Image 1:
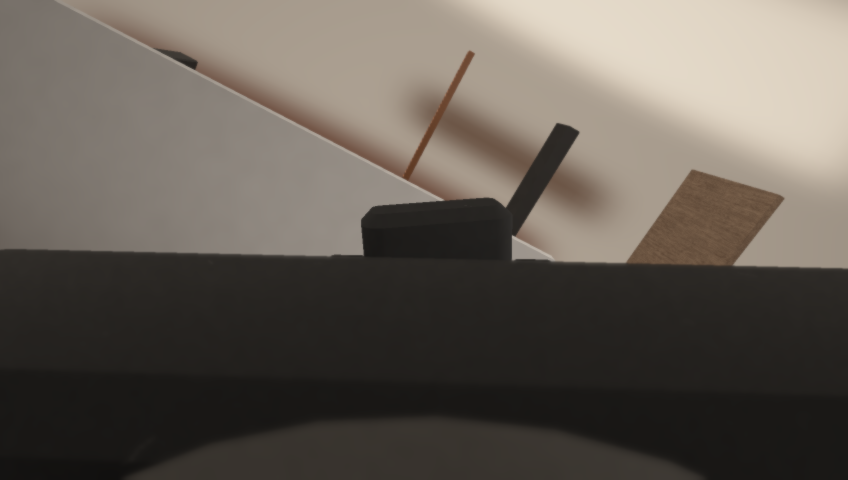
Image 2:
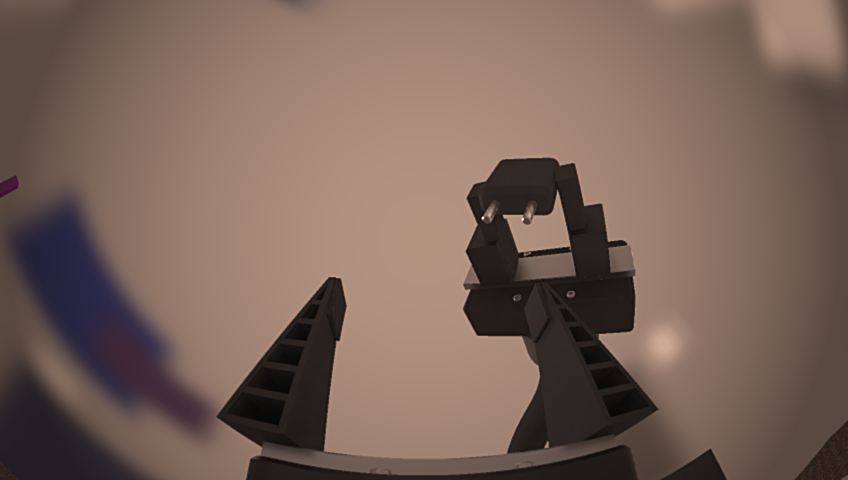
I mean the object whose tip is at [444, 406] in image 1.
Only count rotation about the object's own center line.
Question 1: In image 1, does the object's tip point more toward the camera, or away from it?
Away
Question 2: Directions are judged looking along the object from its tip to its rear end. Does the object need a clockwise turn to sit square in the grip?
No
